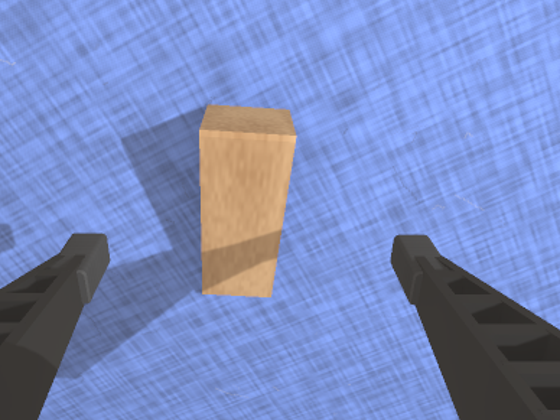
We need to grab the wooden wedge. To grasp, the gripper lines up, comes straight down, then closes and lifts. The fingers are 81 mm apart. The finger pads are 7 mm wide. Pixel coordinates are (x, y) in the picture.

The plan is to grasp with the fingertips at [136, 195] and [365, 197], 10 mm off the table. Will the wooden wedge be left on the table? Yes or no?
No
